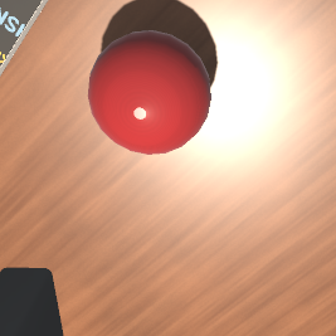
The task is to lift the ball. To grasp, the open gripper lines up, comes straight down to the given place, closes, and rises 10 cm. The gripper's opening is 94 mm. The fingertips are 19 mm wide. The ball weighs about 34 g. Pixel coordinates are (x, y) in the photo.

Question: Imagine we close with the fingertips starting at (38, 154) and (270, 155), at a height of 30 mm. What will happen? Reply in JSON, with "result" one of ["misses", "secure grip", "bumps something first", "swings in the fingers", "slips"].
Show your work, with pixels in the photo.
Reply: Way in: clear.
The fingers overlap it by 13 mm from their tips.
They meet a corner or a slope.
That's too steep for friction to hold.
Answer: {"result": "slips"}
